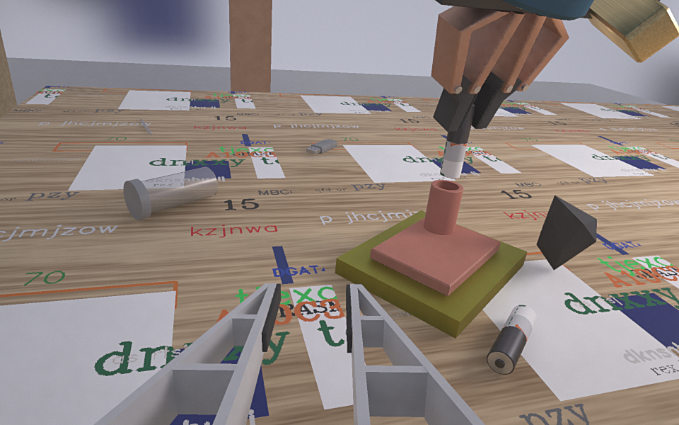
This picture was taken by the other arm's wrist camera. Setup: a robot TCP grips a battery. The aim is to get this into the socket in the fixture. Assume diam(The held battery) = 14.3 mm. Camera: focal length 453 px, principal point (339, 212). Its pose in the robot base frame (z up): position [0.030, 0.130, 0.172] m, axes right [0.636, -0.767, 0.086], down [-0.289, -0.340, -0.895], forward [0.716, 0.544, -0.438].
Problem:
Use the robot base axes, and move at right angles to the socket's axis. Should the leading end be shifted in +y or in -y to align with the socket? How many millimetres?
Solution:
0.4 mm +y
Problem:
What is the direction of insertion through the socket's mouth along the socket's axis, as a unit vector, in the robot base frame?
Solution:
[0.00, 0.00, -1.00]
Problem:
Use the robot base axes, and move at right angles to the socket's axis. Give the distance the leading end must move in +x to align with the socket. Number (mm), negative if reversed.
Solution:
0.7
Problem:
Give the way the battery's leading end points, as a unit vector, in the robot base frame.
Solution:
[0.00, 0.00, -1.00]
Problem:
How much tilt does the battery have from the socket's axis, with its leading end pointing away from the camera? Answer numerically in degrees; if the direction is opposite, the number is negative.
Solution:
0
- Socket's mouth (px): (447, 185)
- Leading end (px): (449, 175)
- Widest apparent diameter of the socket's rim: 24 px
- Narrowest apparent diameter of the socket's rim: 8 px
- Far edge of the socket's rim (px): (448, 181)
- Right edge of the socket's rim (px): (459, 187)
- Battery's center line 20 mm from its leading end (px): (455, 147)
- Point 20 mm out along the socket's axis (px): (452, 159)
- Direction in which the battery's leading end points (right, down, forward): [-0.09, 0.90, 0.44]
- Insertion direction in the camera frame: [-0.09, 0.89, 0.44]
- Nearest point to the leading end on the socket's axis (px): (449, 174)
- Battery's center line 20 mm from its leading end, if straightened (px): (455, 147)
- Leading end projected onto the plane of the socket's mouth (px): (447, 186)
